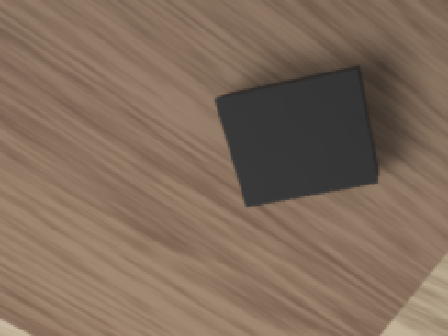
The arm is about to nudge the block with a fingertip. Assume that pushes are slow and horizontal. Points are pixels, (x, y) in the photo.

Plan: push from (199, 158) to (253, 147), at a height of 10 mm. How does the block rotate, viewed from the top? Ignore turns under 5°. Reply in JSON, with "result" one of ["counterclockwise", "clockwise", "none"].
{"result": "none"}
